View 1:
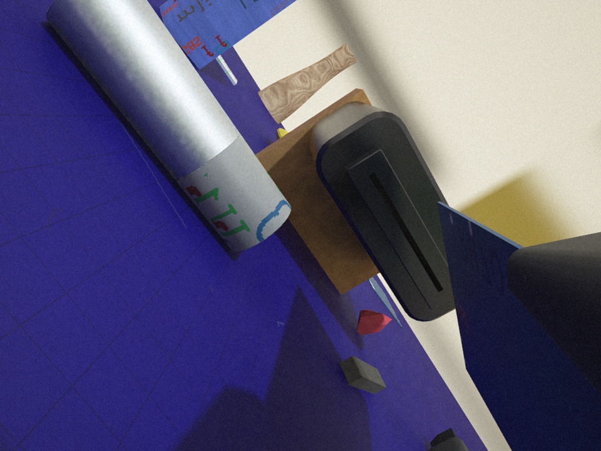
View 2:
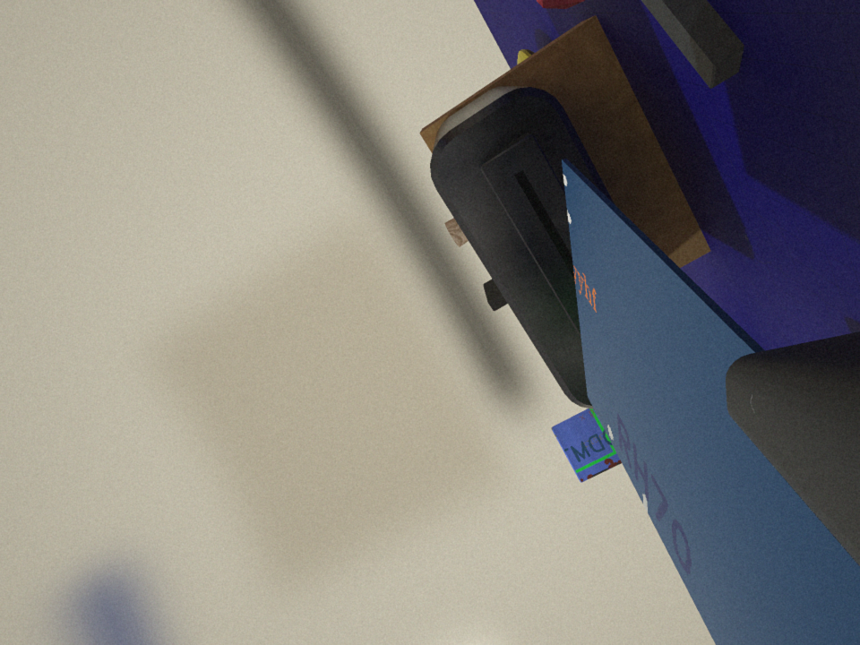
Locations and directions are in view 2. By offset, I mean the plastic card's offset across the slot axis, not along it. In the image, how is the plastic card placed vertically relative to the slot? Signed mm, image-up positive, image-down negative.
+5 mm
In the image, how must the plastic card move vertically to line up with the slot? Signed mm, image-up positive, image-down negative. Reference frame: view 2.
-5 mm
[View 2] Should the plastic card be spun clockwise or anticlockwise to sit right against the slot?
anticlockwise
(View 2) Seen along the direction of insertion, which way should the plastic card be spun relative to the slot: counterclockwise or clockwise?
It should be spun counterclockwise.
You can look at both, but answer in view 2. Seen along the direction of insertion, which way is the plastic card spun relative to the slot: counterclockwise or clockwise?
It's spun clockwise.
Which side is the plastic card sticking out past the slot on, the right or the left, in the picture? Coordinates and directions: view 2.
left
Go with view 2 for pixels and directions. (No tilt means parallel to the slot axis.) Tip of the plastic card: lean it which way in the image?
Right
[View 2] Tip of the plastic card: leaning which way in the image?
Left
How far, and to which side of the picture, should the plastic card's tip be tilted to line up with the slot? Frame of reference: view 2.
7° to the right
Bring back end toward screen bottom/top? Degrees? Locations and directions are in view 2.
Toward screen top, 9°
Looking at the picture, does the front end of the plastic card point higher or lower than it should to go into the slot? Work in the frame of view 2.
higher
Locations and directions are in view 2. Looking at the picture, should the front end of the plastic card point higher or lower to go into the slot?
lower
